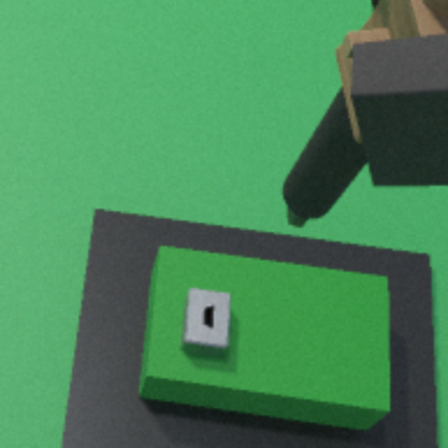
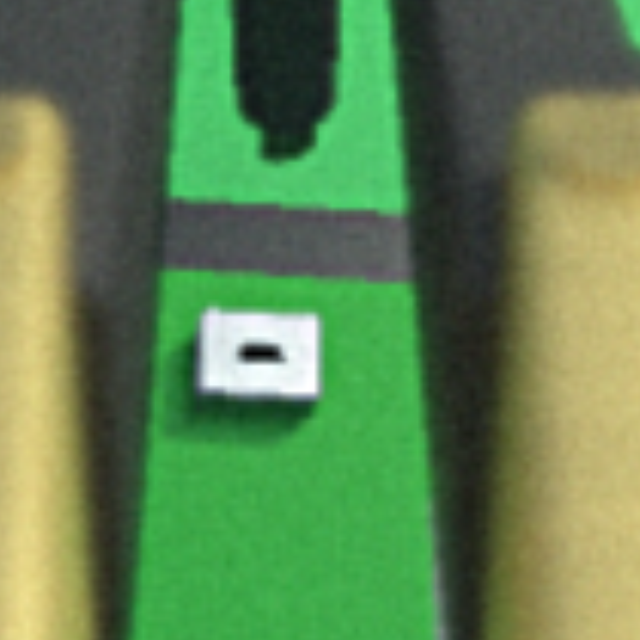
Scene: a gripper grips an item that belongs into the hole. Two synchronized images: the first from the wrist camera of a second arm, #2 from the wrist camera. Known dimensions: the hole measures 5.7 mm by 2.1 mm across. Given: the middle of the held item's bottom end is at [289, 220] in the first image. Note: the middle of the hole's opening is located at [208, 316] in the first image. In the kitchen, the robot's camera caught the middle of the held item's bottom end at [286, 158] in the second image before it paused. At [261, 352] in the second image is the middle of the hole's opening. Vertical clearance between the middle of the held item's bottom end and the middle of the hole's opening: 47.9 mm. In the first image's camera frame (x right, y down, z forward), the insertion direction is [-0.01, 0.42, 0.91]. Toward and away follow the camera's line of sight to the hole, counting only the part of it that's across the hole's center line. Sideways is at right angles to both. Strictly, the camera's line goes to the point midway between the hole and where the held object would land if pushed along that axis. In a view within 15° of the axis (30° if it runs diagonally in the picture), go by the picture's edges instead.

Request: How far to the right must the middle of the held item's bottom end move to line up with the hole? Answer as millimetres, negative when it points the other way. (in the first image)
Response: -4.9
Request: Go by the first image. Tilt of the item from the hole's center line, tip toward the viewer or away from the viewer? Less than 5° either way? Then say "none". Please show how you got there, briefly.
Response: If it were straight, the item would be seen about 33° from end-on
It's seen about 26° from end-on
Its rear end leans 33 - 26 = 7° toward the viewer, so its tip points away from the viewer
=> Away
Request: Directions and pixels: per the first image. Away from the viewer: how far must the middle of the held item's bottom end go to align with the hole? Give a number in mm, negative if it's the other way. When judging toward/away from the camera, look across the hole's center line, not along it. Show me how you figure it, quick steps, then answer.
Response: The first image: tip at [289, 220], hole at [208, 316]
The second image: tip at [286, 158], hole at [261, 352]
Let g be the gap along the axis, d the offset away from the first image's camera, and s the offset to the right in the first image
s ≈ 4.9 mm
In the first image it looks 18.7 mm out along the axis: 0.44 g + 0.9 d - 0.03 s = 18.7
In the second image it looks -2.8 mm across the axis (right is positive): 1.0 d - 0.07 s = -2.8
Solving: g = 47.9 mm, d = -2.5 mm
=> 2.5
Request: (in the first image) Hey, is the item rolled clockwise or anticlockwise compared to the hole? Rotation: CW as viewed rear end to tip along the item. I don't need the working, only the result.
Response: Anticlockwise
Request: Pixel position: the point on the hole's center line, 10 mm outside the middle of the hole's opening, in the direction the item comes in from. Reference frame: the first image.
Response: [218, 296]
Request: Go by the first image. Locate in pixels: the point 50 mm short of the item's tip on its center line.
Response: [416, 37]
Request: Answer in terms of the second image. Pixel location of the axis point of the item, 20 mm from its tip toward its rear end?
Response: [285, 25]
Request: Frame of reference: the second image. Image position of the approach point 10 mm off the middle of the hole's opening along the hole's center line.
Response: [274, 311]
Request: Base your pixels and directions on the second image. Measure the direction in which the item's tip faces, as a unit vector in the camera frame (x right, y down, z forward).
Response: [0.02, 0.62, 0.79]
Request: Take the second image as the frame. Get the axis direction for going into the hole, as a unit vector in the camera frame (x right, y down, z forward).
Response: [-0.12, 0.60, 0.79]
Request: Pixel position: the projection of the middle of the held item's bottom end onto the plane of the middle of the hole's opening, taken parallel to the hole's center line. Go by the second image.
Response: [220, 386]
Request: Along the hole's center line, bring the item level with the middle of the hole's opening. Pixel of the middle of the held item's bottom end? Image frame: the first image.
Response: [225, 337]
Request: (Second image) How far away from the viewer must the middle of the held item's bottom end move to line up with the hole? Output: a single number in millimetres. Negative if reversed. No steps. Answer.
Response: 4.7
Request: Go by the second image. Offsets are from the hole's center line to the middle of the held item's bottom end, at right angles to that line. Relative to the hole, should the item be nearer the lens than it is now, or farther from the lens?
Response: Farther
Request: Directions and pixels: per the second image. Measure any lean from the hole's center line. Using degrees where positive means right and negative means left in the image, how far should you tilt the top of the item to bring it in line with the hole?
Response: 8°
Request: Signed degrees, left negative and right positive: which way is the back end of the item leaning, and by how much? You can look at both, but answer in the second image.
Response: -8°
